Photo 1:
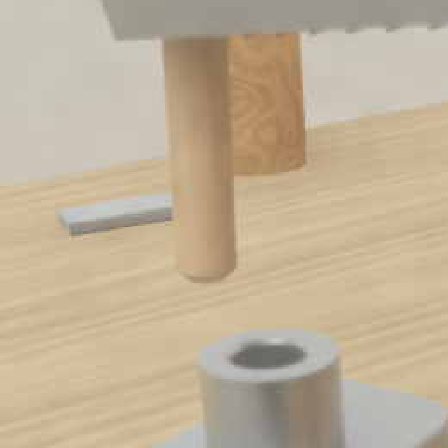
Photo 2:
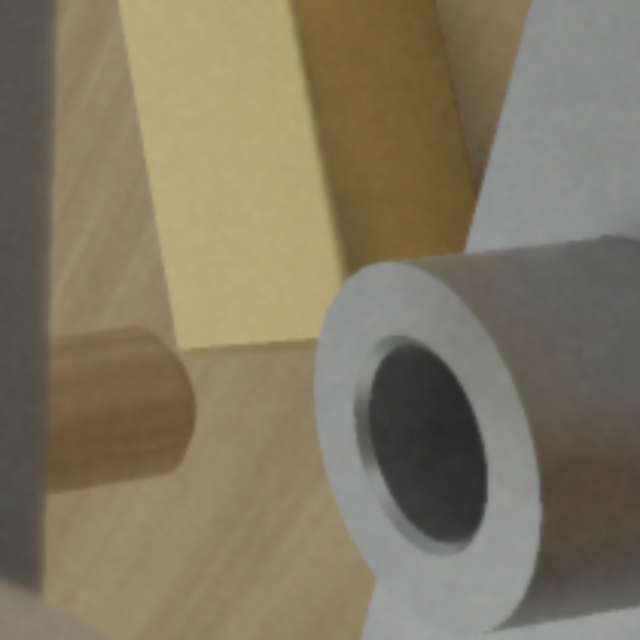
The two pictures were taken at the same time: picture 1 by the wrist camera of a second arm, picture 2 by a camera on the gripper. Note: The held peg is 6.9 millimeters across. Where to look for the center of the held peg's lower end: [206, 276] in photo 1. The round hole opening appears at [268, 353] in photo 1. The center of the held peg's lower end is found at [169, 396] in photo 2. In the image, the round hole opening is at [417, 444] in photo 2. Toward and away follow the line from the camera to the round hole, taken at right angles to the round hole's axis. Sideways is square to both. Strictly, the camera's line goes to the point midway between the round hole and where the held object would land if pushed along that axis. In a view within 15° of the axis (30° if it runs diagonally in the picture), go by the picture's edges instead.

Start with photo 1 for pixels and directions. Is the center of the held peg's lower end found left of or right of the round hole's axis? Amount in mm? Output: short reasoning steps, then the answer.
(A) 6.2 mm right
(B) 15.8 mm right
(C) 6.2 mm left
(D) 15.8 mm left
Tip at [206, 276], round hole at [268, 353]
Gap along the axis ≈ 8.6 mm
Pushed straight in, it lands at [213, 347]
Its miss has a component of 53.7 px left
Scale that way ≈ 8.66 px/mm
Offset = 53.7 / 8.66 = 6.2 mm
=> C

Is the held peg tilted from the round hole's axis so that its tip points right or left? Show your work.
Tip at [206, 276]
20 mm back along its center line: [197, 97]
If it were straight, that would be at [189, 97]
The difference has a component of 8.6 px right
At about 9.37 px/mm, that's 8.6 / 9.37 = 0.9 mm
Its rear end leans asin(0.9 / 20) = 3° that way, so its tip points left
=> Left

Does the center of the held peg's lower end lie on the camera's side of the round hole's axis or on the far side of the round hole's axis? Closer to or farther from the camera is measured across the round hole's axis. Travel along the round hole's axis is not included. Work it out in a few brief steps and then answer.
Photo 1: tip at [206, 276], round hole at [268, 353]
Photo 2: tip at [169, 396], round hole at [417, 444]
Let g be the gap along the axis, d the offset away from photo 1's camera, and s the offset to the right in photo 1
s ≈ -6.2 mm
In photo 1 it looks 9.3 mm out along the axis: 0.93 g + 0.36 d + 0.01 s = 9.3
In photo 2 it looks -3.7 mm across the axis (down is positive): -1.0 d + 0.03 s = -3.7
Solving: g = 8.7 mm, d = 3.5 mm
=> Far side

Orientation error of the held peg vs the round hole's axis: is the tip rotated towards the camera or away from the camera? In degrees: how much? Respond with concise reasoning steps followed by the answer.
If it were straight, the held peg would be seen about 73° from end-on
It's seen about 71° from end-on
Its rear end leans 73 - 71 = 2° towards the camera, so its tip points away from the camera
=> Away, 2 degrees
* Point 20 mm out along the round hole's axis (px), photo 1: [254, 180]
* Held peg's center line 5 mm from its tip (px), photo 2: [77, 410]
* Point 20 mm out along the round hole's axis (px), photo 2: [16, 501]
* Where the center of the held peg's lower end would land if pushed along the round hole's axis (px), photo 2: [326, 376]
